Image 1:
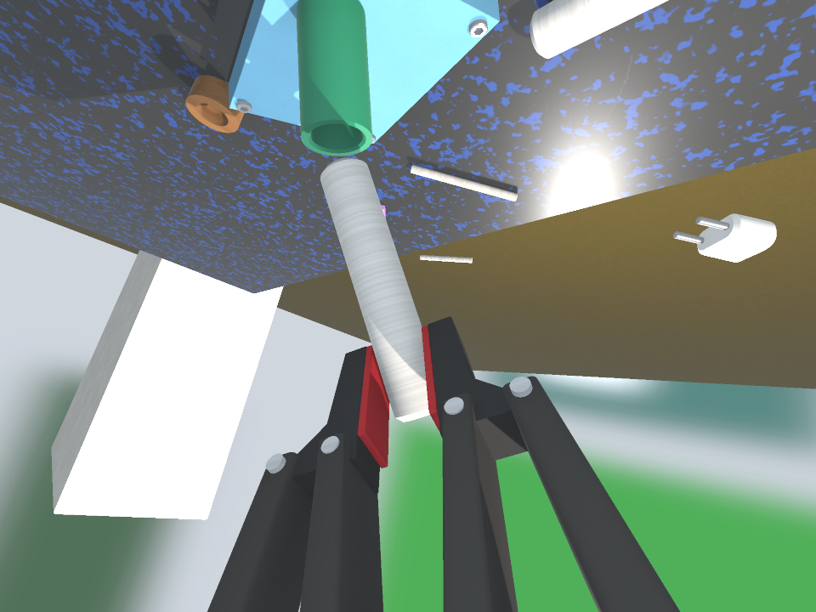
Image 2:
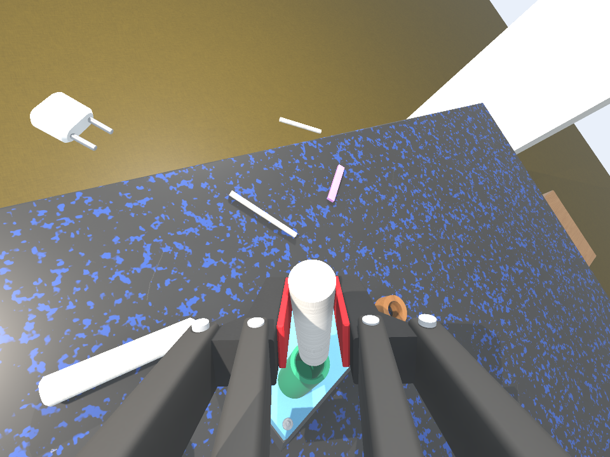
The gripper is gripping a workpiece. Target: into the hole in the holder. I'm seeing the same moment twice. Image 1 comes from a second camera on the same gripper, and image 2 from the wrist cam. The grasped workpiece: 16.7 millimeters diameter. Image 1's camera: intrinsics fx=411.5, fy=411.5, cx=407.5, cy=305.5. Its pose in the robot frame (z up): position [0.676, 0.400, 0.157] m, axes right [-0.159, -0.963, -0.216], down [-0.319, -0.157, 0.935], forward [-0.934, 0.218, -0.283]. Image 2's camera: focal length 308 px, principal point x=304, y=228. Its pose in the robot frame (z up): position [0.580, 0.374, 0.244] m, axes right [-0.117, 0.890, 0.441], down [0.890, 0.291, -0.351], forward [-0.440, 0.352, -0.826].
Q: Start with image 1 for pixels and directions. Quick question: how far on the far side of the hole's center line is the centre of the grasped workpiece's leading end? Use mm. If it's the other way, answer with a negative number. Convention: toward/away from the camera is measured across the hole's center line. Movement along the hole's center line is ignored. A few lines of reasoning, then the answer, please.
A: Image 1: tip at x=342, y=168, hole at x=337, y=139
Image 2: tip at x=313, y=351, hole at x=310, y=362
Let g be the gap along the axis, d the offset away from image 1's camera, and s the offset to the right in image 1
s ≈ 1.4 mm
In image 1 it looks 9.2 mm out along the axis: 0.88 g + 0.48 d = 9.2
In image 2 it looks 5.4 mm out along the axis: 0.35 g + 0.87 d - 0.36 s = 5.4
Solving: g = 8.7 mm, d = 3.3 mm
Answer: 3.3
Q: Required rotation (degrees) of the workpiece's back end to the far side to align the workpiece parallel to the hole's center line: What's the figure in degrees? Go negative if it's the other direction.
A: 6
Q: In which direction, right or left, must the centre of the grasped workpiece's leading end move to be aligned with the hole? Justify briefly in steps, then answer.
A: Tip at x=342, y=168, hole at x=337, y=139
Gap along the axis ≈ 8.7 mm
Pushed straight in, it lands at x=341, y=144
Its miss has a component of 4.1 px right
Scale that way ≈ 3.01 px/mm
Offset = 4.1 / 3.01 = 1.4 mm
Answer: left
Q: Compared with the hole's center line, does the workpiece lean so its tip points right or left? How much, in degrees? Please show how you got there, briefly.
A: Tip at x=342, y=168
50 mm back along its center line: x=387, y=306
If it were straight, that would be at x=349, y=315
The difference has a component of 37.3 px right
At about 3.12 px/mm, that's 37.3 / 3.12 = 12.0 mm
Its back end leans asin(12.0 / 50) = 14° that way, so its tip points left
Answer: left, 14 deg
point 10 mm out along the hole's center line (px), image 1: x=338, y=168
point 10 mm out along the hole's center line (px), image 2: x=314, y=357
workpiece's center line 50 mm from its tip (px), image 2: x=313, y=316
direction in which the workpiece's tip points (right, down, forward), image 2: [0.03, 0.61, 0.79]
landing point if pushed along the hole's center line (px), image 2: x=310, y=355
